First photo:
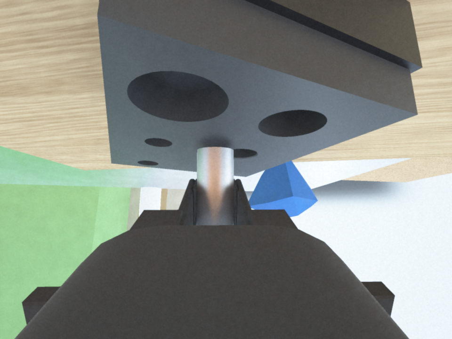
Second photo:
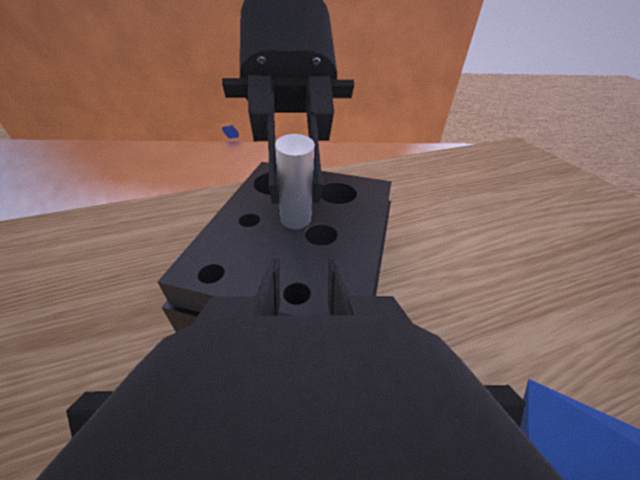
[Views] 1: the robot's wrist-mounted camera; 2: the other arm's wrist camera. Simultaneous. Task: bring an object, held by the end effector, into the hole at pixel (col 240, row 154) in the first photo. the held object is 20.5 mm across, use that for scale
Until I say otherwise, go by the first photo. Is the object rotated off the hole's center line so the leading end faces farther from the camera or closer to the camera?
Closer

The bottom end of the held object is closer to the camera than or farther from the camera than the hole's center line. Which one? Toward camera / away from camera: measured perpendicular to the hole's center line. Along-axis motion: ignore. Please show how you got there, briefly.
The first photo: leading end at (215, 150), hole at (240, 154)
The second photo: leading end at (295, 218), hole at (321, 233)
Let g be the gap along the axis, d the offset away from the first photo's camera, and s the offset to the right in the first photo
s ≈ -14.7 mm
In the first photo it looks -2.1 mm out along the axis: 0.96 g + 0.29 d + 0.01 s = -2.1
In the second photo it looks 9.9 mm out along the axis: 0.76 g - 0.64 d + 0.12 s = 9.9
Solving: g = 2.6 mm, d = -15.2 mm
Answer: Closer

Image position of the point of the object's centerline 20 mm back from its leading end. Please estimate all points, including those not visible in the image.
(215, 186)

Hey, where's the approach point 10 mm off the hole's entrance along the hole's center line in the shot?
(240, 169)

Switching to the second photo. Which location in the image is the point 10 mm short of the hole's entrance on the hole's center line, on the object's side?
(321, 221)

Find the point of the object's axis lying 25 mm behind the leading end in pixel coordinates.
(295, 188)

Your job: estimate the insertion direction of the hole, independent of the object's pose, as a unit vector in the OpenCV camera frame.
[-0.02, 0.73, 0.68]

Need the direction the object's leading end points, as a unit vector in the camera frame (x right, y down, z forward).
[-0.05, 0.64, 0.77]

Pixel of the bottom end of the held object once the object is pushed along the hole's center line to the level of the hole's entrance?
(295, 221)

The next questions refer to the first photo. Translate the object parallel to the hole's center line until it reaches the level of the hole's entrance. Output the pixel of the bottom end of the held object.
(215, 146)

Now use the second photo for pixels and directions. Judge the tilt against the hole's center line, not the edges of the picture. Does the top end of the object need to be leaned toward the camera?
No

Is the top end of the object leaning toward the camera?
Yes
